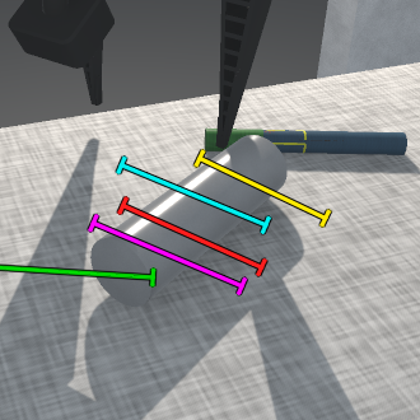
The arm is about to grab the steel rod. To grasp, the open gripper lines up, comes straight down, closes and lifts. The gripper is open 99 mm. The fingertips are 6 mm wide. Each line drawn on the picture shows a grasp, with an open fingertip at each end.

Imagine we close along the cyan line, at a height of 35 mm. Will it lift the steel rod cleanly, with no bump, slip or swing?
No
